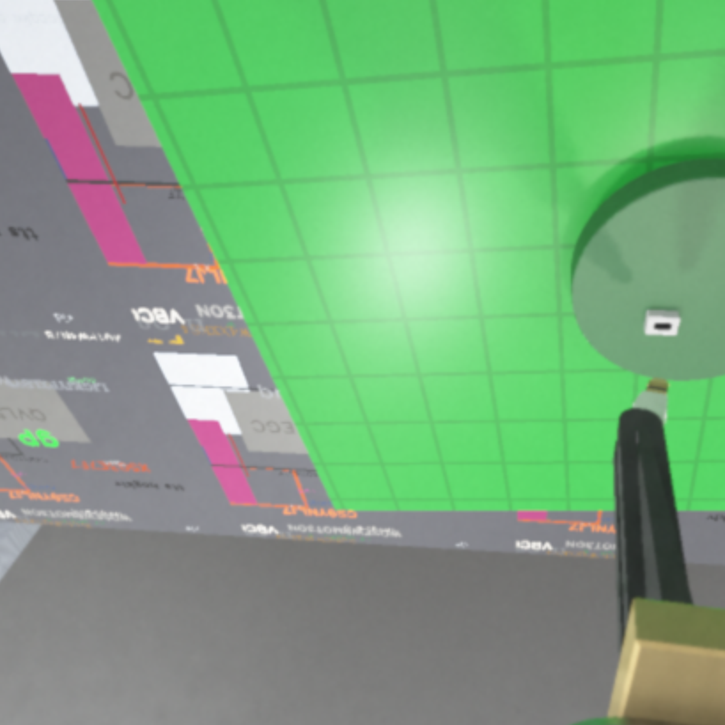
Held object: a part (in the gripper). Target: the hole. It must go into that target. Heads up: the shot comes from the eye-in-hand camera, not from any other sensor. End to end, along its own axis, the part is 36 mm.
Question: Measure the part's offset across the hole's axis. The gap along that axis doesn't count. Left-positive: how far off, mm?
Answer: 4.6 mm
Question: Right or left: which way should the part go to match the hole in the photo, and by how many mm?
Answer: Right, 4.6 mm
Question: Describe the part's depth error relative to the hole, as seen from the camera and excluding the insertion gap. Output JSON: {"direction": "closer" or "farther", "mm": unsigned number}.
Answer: {"direction": "closer", "mm": 2.7}
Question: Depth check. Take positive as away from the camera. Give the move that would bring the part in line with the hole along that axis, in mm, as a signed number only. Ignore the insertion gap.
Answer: +2.7
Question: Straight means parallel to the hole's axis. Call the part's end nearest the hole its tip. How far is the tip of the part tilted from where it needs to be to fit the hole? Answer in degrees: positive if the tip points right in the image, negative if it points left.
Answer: +14°
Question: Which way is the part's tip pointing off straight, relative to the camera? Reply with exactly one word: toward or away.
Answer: away
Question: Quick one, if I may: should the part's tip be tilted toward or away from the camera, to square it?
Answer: Toward
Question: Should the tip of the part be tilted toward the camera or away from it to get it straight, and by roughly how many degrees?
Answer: Toward the camera, 19°
